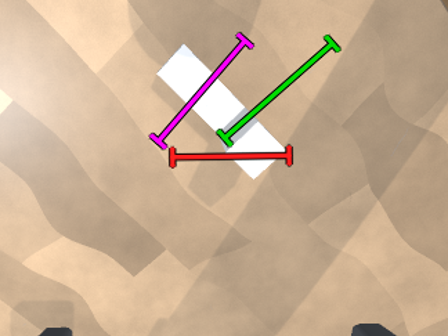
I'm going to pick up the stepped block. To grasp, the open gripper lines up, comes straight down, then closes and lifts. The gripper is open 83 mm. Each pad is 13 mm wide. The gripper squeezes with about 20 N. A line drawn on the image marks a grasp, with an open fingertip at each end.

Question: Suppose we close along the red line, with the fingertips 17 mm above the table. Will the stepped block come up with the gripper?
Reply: No.
